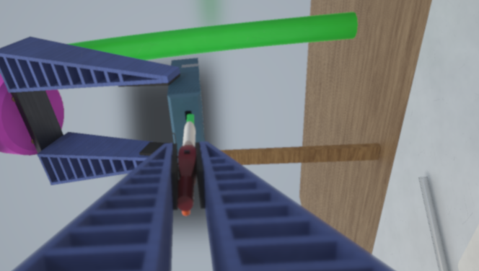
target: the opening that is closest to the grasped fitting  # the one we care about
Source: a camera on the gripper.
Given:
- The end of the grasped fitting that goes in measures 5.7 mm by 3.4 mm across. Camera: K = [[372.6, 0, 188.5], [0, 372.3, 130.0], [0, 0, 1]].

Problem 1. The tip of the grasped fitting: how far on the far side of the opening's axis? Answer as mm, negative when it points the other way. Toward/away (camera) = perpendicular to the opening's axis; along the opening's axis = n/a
-0.4
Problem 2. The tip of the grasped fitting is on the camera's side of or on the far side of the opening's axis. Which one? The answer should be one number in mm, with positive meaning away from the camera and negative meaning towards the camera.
-0.4
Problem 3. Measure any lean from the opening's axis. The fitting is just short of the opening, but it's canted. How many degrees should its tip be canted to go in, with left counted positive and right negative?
+2°
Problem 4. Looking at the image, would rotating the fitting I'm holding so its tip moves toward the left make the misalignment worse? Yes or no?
No
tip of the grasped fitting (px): (190, 119)
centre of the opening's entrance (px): (188, 115)
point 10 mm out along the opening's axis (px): (188, 125)
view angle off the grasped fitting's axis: 28°
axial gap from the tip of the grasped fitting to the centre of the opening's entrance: 4.5 mm
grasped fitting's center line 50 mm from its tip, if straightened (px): (191, 179)
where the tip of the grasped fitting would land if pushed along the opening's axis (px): (190, 115)
